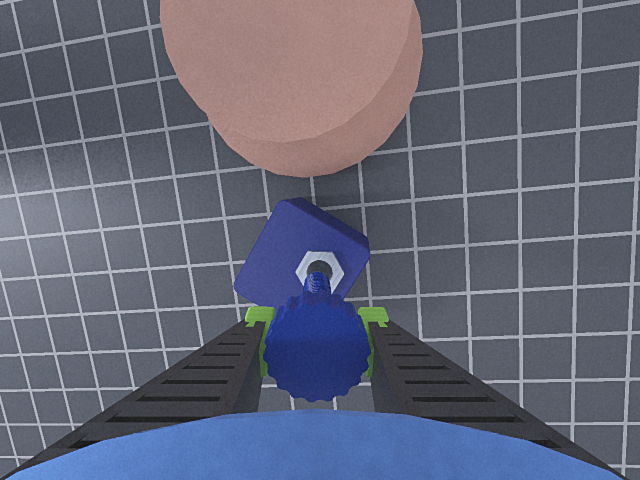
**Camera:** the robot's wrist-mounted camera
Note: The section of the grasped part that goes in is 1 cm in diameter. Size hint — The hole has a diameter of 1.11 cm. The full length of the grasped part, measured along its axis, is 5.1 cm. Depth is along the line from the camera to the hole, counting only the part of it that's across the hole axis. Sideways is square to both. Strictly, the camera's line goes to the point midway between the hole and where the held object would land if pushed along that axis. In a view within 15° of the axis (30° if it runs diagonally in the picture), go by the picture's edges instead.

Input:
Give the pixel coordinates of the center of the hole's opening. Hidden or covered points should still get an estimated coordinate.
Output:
(319, 272)
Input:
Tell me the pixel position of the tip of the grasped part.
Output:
(317, 283)
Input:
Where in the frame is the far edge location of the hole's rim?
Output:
(314, 284)
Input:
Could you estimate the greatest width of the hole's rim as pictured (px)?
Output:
26 px
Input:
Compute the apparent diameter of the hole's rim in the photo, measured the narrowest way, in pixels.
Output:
25 px
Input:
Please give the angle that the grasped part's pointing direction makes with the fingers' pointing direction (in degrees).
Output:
11°
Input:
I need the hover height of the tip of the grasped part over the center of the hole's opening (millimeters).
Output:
12.8 mm
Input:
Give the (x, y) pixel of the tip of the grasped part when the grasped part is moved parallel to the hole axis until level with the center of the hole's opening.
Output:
(321, 274)
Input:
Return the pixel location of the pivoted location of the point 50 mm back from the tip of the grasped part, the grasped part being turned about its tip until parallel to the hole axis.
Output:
(287, 348)
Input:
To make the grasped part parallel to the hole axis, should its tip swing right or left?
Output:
right
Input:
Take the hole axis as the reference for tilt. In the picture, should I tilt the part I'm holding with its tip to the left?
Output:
No
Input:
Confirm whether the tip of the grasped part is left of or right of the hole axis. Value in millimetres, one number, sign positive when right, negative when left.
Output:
0.9
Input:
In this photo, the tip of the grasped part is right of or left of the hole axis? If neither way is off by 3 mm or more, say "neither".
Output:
neither
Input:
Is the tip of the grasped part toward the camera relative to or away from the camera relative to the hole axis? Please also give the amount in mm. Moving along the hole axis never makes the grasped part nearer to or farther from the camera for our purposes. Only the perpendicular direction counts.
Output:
away, 0.3 mm
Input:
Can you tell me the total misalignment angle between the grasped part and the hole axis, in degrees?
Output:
8°
